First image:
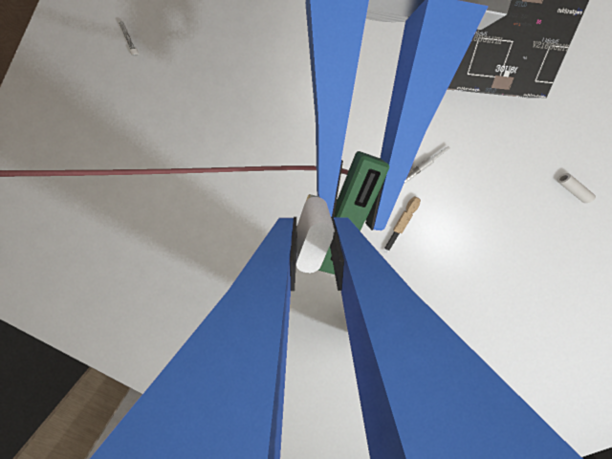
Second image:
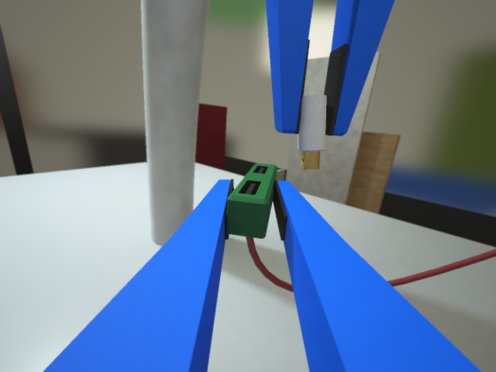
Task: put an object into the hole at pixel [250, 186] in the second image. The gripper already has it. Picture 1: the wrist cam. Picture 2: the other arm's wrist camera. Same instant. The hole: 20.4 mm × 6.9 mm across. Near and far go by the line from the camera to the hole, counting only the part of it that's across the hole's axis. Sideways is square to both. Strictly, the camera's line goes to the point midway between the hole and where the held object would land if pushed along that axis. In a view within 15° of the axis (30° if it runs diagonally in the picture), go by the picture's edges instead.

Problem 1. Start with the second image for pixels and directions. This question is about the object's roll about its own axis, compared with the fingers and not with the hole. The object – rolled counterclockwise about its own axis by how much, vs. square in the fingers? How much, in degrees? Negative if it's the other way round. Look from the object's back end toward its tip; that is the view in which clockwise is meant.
-17

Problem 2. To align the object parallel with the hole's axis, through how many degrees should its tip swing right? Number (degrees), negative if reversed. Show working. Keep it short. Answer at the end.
Tip at [309, 167]
30 mm back along its center line: [311, 103]
If it were straight, that would be at [318, 102]
The difference has a component of 6.8 px left
At about 2.24 px/mm, that's 6.8 / 2.24 = 3.0 mm
Its back end leans asin(3.0 / 30) = 6° that way, so its tip points right
=> -6

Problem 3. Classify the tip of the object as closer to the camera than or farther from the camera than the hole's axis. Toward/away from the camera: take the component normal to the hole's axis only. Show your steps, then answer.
The second image: tip at [309, 167], hole at [250, 186]
The first image: tip at [308, 212], hole at [367, 188]
Let g be the gap along the axis, d the offset away from the second image's camera, and s the offset to the right in the second image
s ≈ 25.9 mm
In the second image it looks 11.2 mm out along the axis: 0.96 g + 0.29 d - 0.04 s = 11.2
In the first image it looks -30.3 mm across the axis (right is positive): -0.83 d - 0.56 s = -30.3
Solving: g = 7.0 mm, d = 19.0 mm
=> farther

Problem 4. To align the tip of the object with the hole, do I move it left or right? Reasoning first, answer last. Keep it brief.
Tip at [309, 167], hole at [250, 186]
Gap along the axis ≈ 7.1 mm
Pushed straight in, it lands at [307, 181]
Its miss has a component of 55.6 px right
Scale that way ≈ 2.15 px/mm
Offset = 55.6 / 2.15 = 25.9 mm
=> left

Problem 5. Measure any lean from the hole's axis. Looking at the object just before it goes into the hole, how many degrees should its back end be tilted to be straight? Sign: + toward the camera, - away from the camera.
+5°

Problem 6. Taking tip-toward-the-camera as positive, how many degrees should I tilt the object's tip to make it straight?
-5 degrees

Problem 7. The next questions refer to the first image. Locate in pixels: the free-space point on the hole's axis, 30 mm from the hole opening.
[382, 210]

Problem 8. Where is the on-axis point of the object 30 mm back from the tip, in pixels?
[314, 247]

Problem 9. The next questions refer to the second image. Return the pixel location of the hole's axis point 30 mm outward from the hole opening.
[255, 114]

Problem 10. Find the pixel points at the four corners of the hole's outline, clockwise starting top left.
[247, 180], [261, 181], [255, 195], [237, 193]

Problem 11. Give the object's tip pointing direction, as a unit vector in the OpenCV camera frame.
[0.03, 0.98, 0.19]

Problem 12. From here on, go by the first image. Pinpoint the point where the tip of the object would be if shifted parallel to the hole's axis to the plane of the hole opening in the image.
[308, 207]

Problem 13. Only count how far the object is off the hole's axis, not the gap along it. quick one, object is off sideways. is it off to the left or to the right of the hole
to the left

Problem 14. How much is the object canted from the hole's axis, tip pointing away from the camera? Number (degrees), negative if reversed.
-8

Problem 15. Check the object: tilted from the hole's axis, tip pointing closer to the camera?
yes
